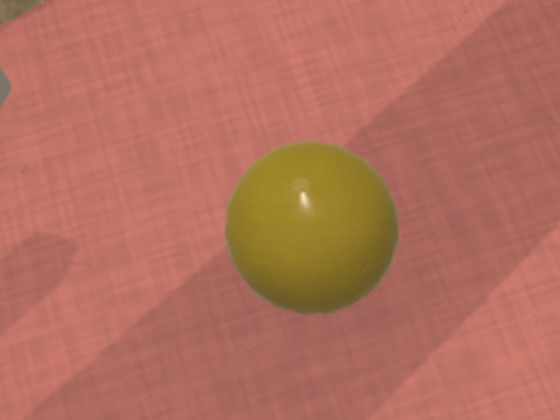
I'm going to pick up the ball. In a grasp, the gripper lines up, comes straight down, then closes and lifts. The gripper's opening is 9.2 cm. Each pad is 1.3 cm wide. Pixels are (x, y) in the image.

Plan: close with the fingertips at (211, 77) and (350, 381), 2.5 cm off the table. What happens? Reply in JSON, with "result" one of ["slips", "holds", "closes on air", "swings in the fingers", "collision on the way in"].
{"result": "holds"}
